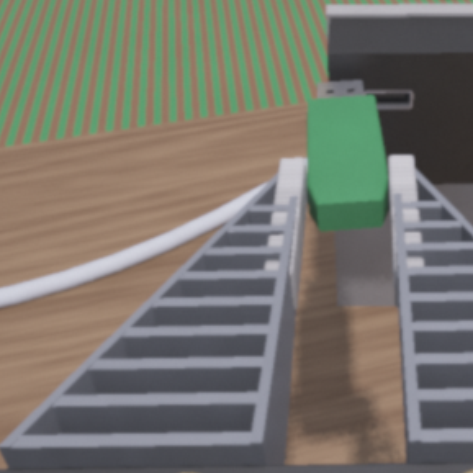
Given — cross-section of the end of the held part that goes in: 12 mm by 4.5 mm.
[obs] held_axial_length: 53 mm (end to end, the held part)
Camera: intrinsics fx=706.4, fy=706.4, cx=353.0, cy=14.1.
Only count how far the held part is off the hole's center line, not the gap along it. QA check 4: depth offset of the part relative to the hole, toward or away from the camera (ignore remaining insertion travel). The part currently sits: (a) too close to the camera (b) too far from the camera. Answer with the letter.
a
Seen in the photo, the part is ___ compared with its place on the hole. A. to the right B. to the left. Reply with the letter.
B
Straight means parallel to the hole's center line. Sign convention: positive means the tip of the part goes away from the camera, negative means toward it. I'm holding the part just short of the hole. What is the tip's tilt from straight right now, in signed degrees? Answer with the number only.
7
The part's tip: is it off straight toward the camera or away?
Away, by 7°.
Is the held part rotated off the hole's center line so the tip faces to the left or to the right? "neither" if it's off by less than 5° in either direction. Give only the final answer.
neither
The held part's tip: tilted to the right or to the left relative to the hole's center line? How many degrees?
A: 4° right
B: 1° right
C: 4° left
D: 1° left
C
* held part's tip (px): [339, 88]
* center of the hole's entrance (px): [388, 99]
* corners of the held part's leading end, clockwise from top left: [316, 82], [362, 79], [362, 94], [317, 97]
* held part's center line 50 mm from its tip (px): [349, 205]
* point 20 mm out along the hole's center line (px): [390, 146]
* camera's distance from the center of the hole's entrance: 19.6 cm
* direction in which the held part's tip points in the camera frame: [-0.06, -0.37, 0.93]
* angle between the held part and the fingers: 8°
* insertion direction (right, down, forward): [0.01, -0.48, 0.87]
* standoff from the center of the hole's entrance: 0.4 cm
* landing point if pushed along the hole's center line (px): [340, 79]
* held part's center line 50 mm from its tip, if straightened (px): [333, 229]
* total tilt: 8°
